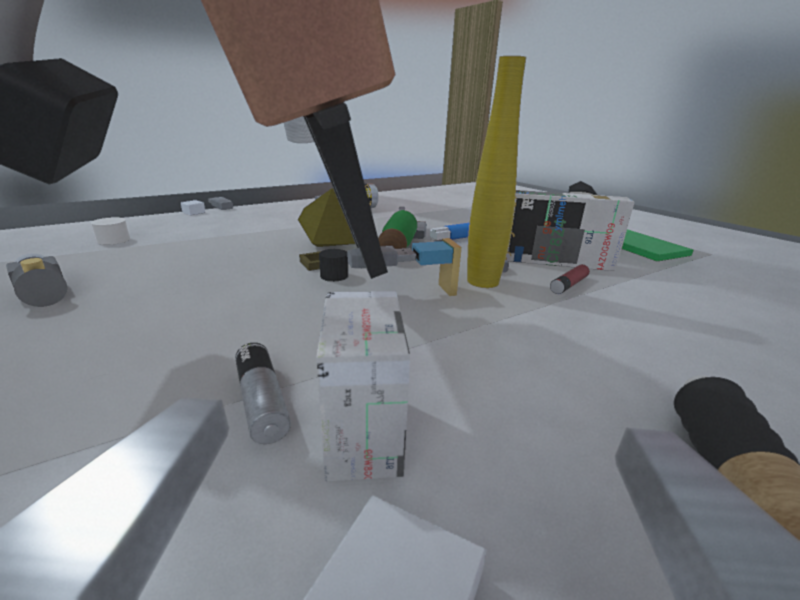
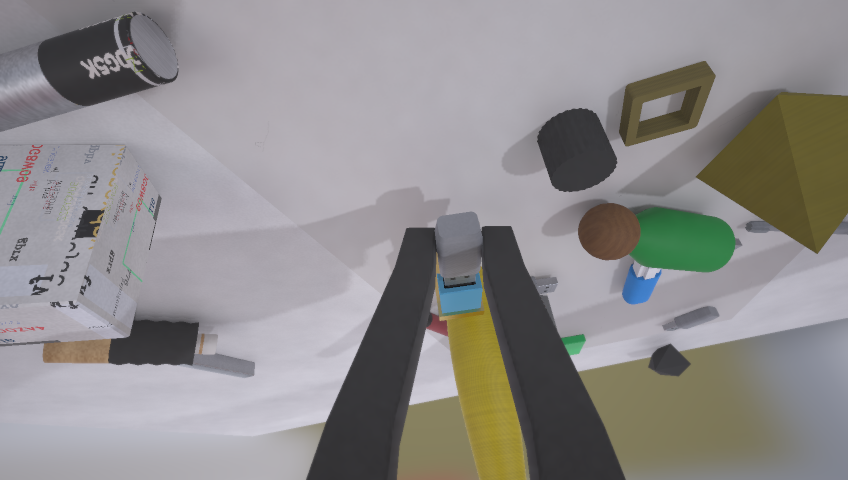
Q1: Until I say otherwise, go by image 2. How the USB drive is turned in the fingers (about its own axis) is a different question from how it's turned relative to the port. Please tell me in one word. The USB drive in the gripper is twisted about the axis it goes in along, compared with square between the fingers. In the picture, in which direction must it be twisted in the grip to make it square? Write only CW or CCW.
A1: CW
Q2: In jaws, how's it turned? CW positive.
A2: -8.3°
